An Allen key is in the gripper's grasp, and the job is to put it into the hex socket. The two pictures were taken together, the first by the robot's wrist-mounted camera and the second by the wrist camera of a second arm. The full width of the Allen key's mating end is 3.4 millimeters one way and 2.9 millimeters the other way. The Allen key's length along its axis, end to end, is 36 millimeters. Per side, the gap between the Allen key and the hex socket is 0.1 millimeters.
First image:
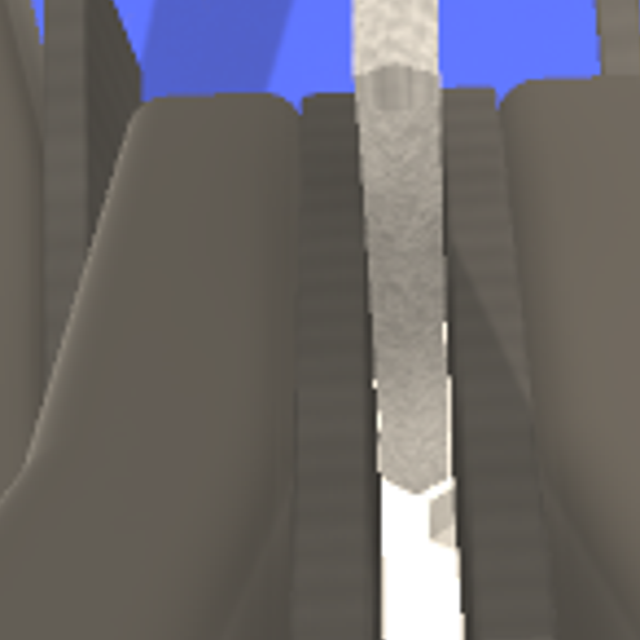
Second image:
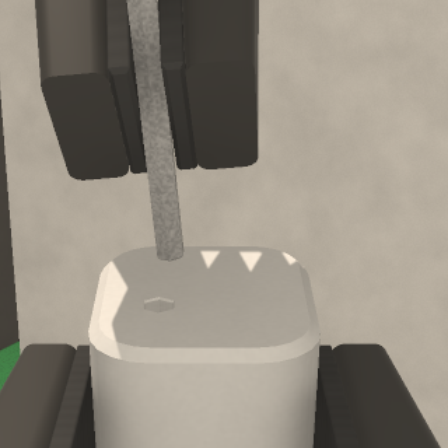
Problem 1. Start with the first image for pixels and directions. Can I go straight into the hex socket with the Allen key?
Not yet. Swing the Allen key's tail end 4.9° to the left, pivoting on its tip. Move the Allen key 1.5 mm to the right. Then push it straight in.
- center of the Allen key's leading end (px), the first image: (415, 463)
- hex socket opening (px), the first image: (463, 515)
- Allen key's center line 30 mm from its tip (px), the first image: (399, 116)
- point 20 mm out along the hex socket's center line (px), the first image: (417, 317)
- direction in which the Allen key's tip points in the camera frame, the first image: [0.02, 0.47, 0.88]
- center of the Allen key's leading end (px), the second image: (170, 255)
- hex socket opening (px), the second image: (158, 304)
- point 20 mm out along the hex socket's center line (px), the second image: (154, 135)
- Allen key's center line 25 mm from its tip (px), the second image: (145, 28)
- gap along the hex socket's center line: 6.1 mm
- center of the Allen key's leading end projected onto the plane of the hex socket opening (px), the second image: (171, 304)
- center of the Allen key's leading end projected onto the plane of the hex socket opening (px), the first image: (429, 519)
